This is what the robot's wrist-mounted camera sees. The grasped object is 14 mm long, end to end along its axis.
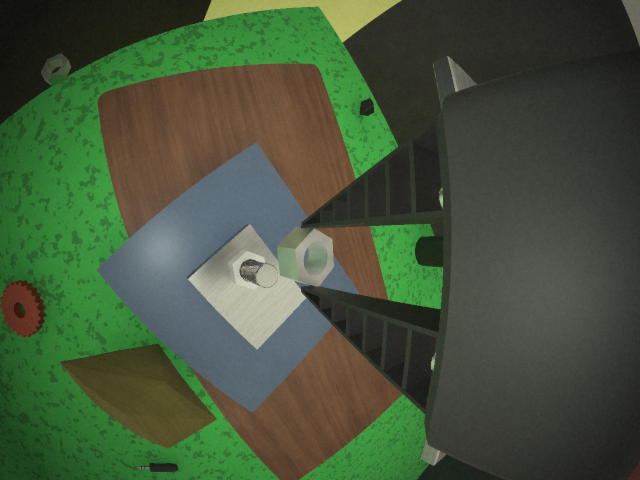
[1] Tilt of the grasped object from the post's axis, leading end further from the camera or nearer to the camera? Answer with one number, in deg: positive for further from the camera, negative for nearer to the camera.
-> -14.2

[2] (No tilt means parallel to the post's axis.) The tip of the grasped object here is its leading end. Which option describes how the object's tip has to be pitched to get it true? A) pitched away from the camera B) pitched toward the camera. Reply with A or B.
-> A
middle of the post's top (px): [267, 276]
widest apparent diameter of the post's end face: 23 px
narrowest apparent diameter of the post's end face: 21 px
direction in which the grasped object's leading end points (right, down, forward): [-0.74, -0.07, 0.67]
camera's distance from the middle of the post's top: 16.9 cm
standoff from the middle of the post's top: 34.2 mm
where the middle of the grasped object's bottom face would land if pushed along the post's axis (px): [270, 252]
